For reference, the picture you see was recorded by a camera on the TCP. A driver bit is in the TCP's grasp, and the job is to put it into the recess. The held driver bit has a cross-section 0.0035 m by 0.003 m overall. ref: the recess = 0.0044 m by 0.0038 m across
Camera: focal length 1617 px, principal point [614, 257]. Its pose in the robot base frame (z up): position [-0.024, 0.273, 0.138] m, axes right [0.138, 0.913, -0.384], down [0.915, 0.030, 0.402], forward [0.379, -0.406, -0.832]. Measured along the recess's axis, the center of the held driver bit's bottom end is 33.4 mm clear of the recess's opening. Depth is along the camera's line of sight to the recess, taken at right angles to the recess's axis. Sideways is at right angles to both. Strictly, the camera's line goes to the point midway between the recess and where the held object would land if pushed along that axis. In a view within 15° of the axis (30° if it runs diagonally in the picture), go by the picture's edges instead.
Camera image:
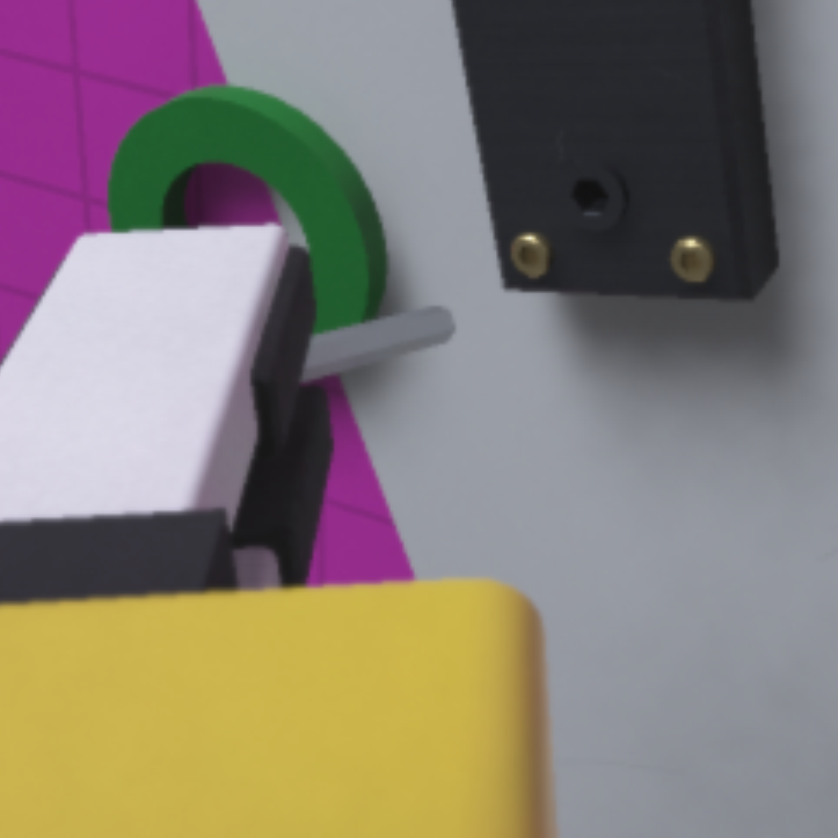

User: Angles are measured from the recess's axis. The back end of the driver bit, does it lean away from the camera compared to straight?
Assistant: Yes
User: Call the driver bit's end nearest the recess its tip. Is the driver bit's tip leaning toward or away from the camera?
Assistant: It's leaning toward the camera.
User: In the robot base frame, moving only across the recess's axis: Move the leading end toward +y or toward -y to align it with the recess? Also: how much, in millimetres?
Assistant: 0.4 mm -y
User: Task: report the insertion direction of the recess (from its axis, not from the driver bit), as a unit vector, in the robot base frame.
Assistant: [0.00, 0.00, -1.00]
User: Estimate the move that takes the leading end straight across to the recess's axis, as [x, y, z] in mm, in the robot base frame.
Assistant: [1.2, -0.4, 0.0]
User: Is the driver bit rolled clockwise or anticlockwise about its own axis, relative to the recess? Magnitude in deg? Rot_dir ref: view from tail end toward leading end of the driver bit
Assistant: Can't tell exactly from this view: probably between 29.0° clockwise and 1.0° anticlockwise. I'd look again from closer, or from another side.
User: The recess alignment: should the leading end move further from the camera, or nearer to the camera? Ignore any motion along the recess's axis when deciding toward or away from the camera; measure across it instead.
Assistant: further
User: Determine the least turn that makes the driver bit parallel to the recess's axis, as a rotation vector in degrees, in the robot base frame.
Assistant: [-16, 13, 0]
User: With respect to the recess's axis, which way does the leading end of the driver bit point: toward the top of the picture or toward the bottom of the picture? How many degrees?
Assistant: 20.6° down
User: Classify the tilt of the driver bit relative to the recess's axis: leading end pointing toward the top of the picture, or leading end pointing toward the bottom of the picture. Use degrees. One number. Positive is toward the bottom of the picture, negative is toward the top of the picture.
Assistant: 20.6
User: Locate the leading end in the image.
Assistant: [444, 323]
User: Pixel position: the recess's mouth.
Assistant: [589, 196]
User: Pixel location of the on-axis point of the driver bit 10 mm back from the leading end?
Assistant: [358, 345]
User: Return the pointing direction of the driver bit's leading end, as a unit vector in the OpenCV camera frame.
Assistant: [0.64, -0.16, 0.75]
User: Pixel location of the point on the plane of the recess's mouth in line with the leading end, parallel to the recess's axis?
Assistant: [591, 186]
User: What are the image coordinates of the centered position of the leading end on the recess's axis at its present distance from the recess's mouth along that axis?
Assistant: [442, 334]
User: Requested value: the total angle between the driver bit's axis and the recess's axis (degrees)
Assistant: 21.1
